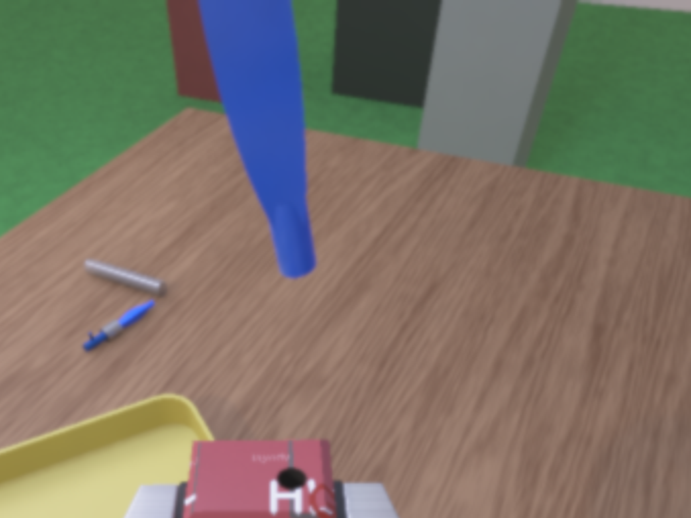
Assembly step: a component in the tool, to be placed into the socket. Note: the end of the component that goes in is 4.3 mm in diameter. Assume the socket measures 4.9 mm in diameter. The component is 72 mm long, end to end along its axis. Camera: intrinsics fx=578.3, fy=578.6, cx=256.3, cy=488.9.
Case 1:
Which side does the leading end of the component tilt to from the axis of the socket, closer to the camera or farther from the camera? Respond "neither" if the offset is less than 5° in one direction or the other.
neither
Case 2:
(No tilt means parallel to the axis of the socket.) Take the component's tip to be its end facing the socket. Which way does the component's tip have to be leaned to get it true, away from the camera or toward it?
Toward
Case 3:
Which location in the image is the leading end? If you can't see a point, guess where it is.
(298, 267)
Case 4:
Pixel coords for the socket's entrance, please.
(291, 478)
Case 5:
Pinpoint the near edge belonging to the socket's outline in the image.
(291, 490)
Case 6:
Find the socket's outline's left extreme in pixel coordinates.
(276, 478)
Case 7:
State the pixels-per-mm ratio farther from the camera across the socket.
4.6
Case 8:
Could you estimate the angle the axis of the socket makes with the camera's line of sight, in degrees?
41°
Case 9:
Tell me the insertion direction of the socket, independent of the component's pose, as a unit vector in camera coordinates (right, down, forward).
[0.03, 0.64, 0.77]
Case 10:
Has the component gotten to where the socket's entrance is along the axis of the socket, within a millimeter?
no
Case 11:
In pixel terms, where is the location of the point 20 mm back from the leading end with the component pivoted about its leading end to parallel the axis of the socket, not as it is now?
(303, 54)
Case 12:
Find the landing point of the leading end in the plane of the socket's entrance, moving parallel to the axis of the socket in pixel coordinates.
(293, 479)
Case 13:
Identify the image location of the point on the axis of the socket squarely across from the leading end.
(296, 266)
